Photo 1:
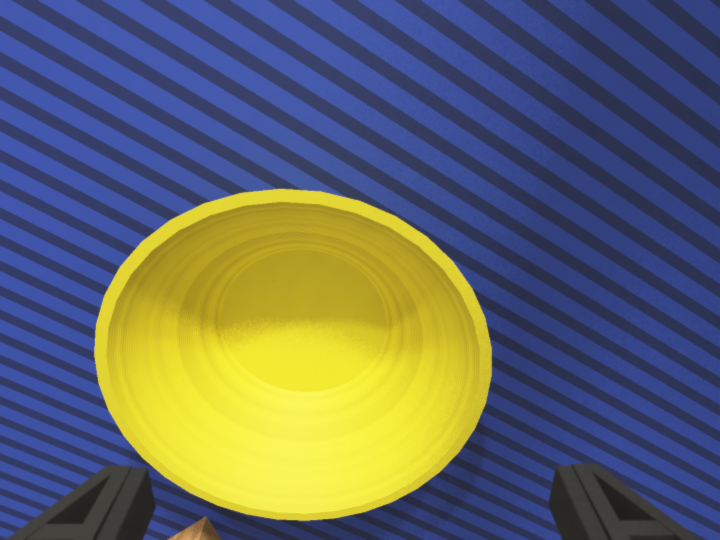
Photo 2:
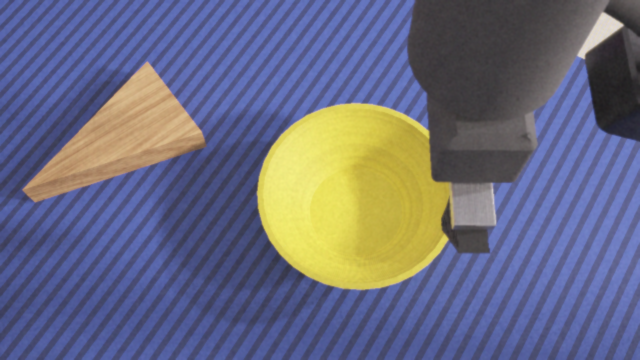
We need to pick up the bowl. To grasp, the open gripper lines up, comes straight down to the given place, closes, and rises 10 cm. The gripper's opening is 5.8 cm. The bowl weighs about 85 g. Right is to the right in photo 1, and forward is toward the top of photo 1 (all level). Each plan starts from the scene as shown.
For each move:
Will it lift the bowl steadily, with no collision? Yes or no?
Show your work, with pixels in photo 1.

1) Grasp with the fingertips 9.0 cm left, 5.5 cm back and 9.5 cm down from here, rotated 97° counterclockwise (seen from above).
Open fingertips: (63, 321) and (117, 458)
Their height above the table: 2.3 cm
Way in: clear.
Between the pads: nothing. They close 0.9 cm to the side of it.
Answer: No

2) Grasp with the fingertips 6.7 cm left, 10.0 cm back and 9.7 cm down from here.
Open fingertips: (104, 485) and (255, 484)
Their height above the table: 2.0 cm
Way in: a finger hits the bowl at (249, 513).
Answer: No
